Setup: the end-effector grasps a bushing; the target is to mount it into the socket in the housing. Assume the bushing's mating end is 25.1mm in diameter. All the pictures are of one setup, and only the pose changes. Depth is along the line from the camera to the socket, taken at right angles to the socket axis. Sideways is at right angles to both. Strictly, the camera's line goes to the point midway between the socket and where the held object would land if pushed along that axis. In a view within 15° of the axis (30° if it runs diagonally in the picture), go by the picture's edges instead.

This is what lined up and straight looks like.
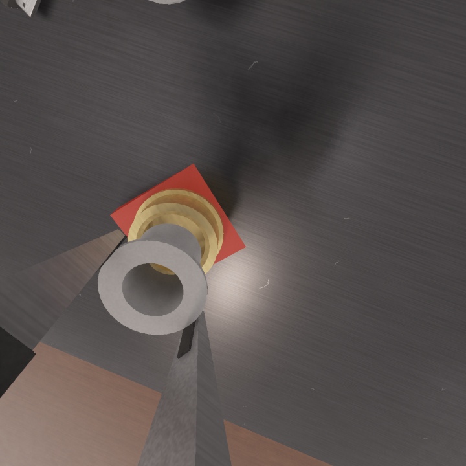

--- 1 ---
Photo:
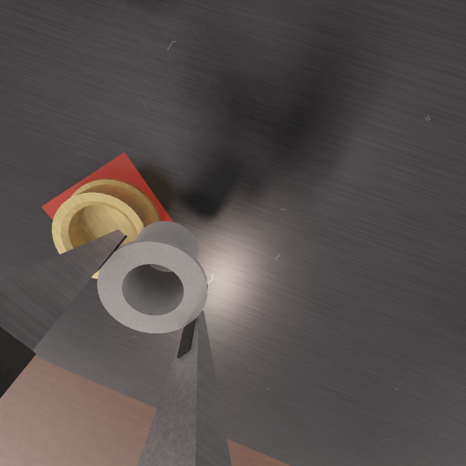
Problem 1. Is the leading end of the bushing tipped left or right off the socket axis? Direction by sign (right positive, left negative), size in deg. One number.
-2

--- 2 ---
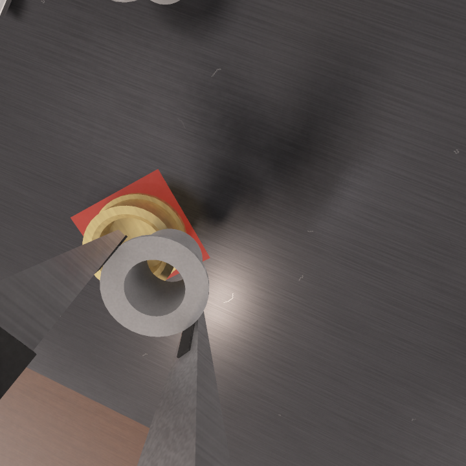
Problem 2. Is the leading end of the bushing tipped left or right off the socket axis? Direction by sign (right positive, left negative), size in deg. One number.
0
